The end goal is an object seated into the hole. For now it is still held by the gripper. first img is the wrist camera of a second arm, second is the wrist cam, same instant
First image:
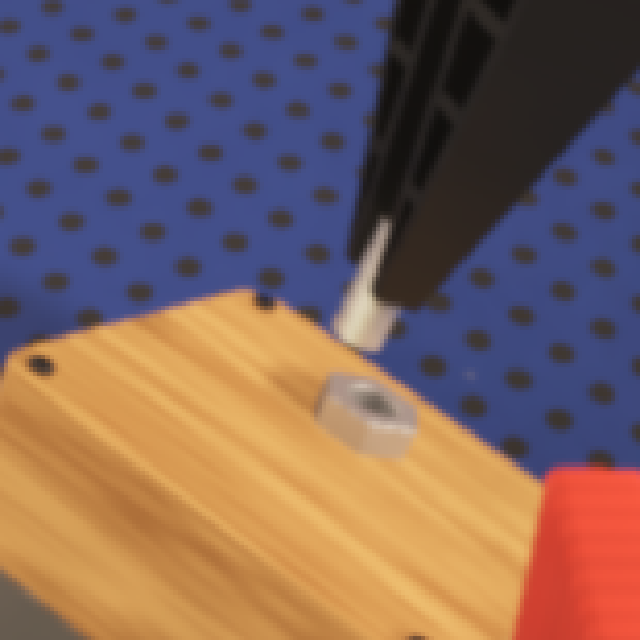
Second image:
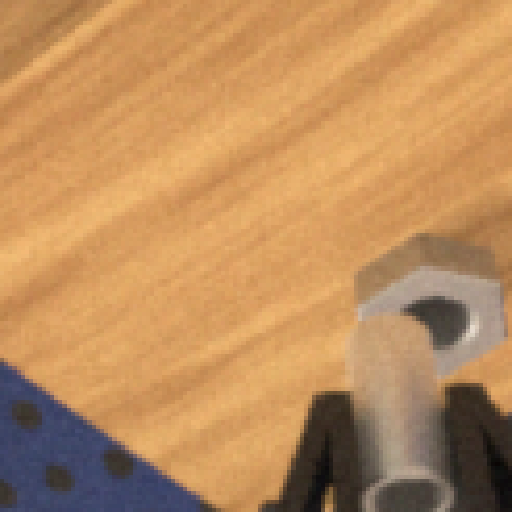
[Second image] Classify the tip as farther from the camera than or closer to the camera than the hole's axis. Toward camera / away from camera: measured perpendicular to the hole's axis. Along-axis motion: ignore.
Closer

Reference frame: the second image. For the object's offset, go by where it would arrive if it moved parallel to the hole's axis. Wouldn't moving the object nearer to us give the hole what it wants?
No
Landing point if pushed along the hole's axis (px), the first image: [321, 407]
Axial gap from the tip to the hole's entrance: 14.1 mm
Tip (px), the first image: [356, 335]

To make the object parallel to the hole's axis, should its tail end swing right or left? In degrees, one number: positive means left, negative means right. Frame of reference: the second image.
0

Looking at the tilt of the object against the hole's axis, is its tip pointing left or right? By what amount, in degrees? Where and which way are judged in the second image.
0 deg
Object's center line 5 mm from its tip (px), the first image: [369, 309]
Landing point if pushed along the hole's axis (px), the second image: [375, 251]
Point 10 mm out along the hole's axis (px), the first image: [397, 351]
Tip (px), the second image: [387, 343]
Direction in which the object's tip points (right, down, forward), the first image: [-0.34, 0.74, 0.58]
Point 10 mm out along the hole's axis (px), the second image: [444, 390]
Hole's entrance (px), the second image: [434, 326]
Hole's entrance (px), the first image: [373, 399]
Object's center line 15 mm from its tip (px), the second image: [402, 456]
